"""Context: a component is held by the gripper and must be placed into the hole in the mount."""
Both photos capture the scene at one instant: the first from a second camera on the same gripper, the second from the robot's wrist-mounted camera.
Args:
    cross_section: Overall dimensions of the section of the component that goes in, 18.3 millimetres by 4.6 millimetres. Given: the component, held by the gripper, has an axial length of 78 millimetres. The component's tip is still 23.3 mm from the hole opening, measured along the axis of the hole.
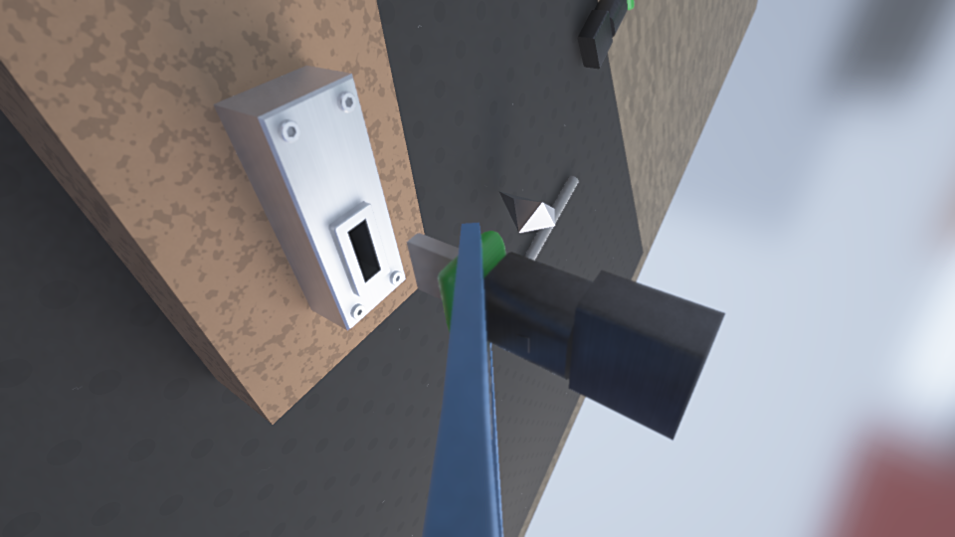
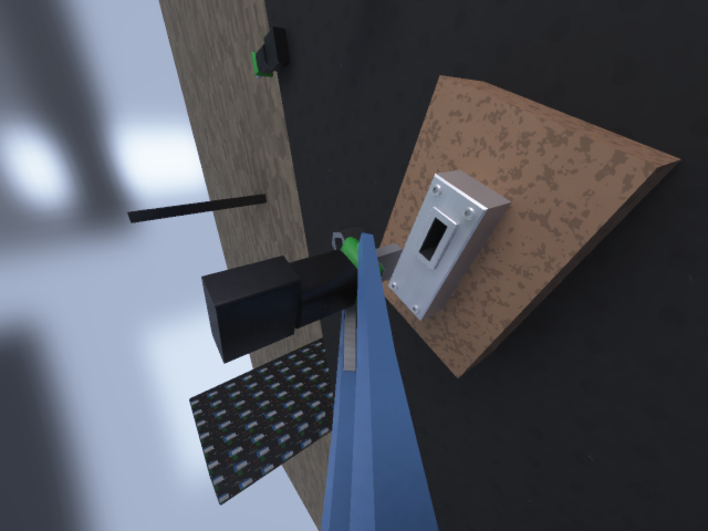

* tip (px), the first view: [417, 261]
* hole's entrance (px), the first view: [365, 252]
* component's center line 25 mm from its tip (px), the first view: [488, 291]
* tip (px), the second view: [393, 261]
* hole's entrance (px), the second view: [432, 240]
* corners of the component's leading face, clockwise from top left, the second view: [396, 243], [402, 249], [391, 277], [385, 271]
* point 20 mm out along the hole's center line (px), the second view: [403, 249]
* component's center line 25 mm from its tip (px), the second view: [349, 276]
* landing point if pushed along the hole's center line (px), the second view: [427, 249]
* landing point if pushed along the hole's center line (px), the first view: [360, 237]

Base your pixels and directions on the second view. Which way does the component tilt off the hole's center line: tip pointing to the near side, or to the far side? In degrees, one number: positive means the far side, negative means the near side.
0

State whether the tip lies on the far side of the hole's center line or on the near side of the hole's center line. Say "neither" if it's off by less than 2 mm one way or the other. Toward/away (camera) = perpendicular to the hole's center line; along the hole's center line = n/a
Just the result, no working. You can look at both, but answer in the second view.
far side

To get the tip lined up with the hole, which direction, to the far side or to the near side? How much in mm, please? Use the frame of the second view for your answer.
4.7 mm to the near side

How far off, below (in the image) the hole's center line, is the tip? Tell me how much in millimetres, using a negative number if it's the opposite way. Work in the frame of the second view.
+3.5

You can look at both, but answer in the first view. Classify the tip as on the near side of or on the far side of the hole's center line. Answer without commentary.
near side

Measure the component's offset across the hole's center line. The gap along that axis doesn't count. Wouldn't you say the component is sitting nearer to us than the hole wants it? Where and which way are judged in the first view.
Yes
